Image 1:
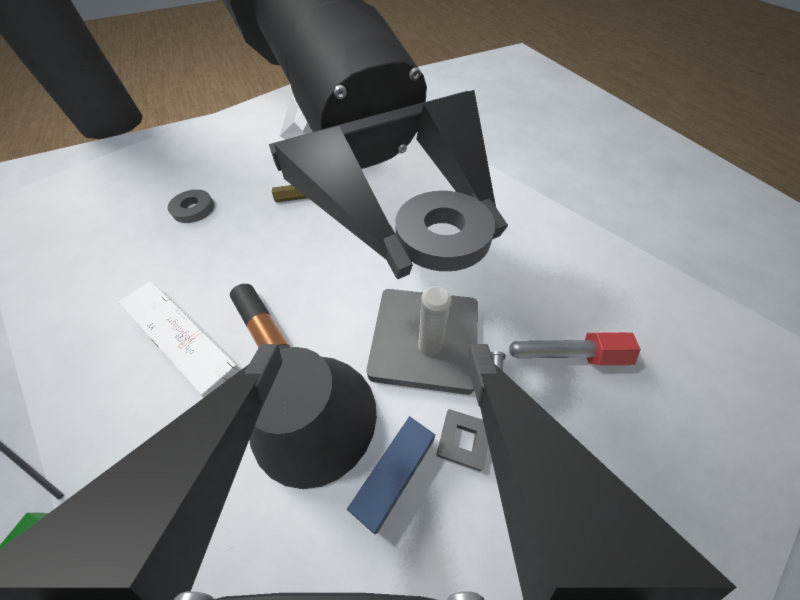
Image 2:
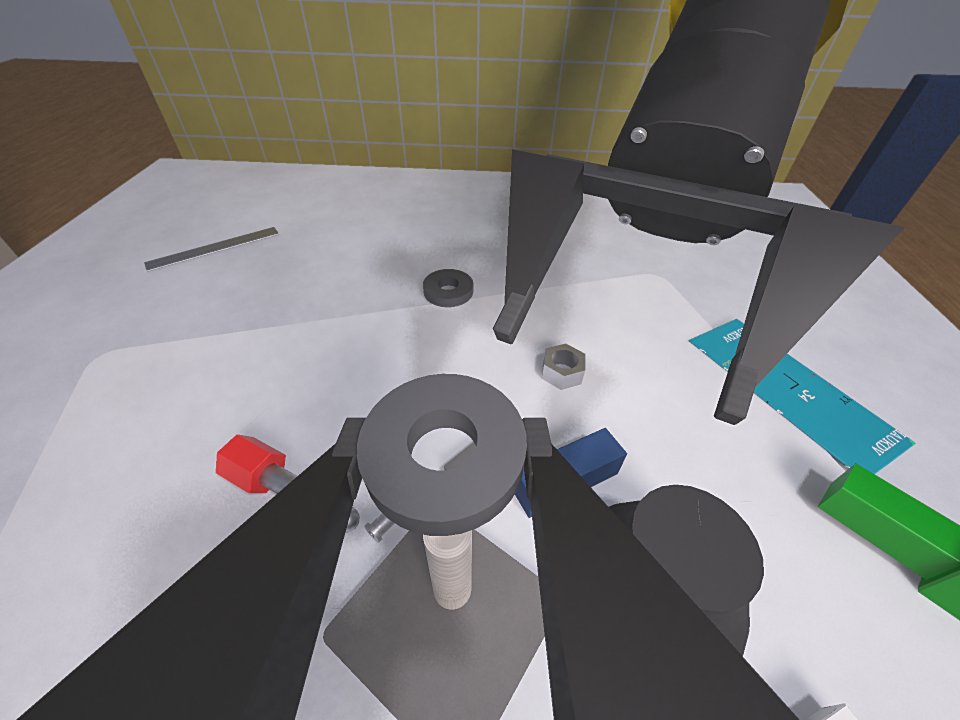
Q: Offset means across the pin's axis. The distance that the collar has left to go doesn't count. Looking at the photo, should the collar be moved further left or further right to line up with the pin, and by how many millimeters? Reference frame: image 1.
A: Further right, 0.7 mm
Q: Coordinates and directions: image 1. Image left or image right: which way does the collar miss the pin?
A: Image left
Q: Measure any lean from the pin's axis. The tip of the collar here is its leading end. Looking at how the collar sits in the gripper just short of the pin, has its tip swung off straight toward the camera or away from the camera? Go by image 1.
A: Its tip has swung 2° toward the camera.
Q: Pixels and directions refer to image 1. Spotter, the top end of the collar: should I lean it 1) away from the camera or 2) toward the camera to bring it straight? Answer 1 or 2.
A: 2
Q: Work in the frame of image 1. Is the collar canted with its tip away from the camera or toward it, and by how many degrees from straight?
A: Tip toward the camera, 2°
